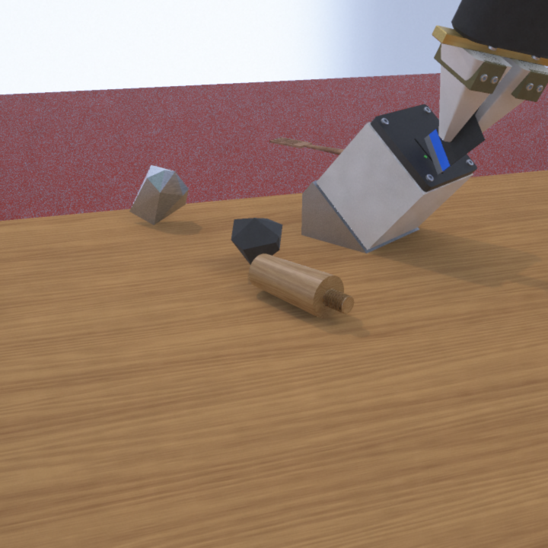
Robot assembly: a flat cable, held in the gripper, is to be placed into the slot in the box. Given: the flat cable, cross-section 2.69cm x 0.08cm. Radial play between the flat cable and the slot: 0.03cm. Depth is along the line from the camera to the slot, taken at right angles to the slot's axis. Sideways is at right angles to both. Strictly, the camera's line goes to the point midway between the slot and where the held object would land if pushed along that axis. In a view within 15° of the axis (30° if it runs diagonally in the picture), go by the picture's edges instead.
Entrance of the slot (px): [428, 155]
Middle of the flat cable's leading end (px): [431, 156]
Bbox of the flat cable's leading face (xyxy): [424, 138, 438, 174]
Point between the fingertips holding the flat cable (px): [452, 140]
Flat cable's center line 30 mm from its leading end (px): [468, 127]
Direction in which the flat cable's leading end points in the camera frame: [-0.59, 0.46, 0.66]
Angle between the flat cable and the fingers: 24 degrees
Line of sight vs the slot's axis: 60 degrees
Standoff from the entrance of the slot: 1.8 mm
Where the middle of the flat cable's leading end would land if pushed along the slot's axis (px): [429, 158]
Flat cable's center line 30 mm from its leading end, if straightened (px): [463, 123]

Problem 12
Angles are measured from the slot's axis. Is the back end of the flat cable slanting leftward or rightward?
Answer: It slants rightward.

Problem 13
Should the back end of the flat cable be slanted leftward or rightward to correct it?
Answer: It should be slanted leftward.

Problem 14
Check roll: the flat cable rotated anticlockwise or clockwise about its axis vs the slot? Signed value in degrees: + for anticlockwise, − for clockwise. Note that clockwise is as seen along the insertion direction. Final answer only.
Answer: -23

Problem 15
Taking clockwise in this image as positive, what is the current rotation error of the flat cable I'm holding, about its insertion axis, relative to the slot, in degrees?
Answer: +23°
